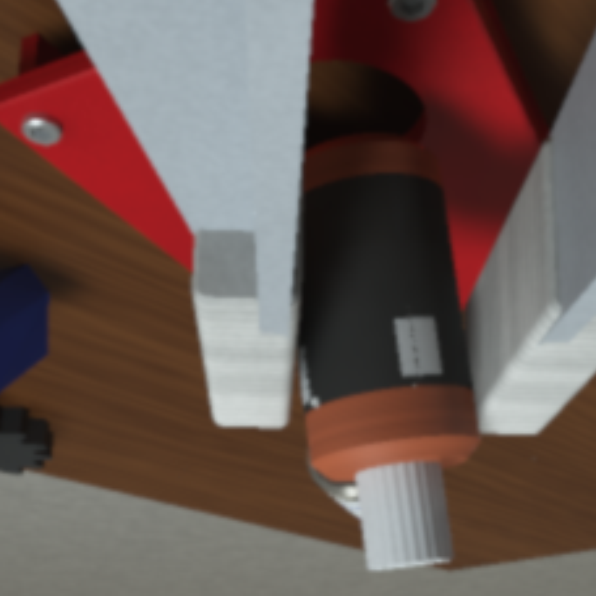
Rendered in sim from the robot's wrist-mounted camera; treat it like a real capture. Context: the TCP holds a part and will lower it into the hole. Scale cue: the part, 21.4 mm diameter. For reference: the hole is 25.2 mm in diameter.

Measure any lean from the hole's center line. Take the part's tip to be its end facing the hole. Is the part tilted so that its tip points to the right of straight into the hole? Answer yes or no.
no

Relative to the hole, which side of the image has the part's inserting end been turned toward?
Left

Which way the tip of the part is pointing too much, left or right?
It points too much to the left.

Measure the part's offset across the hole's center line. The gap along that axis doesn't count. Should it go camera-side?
No.

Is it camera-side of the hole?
Yes.

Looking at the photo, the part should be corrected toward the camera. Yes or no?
No

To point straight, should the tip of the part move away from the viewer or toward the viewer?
away

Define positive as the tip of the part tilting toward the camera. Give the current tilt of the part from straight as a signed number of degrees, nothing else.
9

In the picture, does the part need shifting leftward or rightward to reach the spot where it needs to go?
It needs shifting leftward.
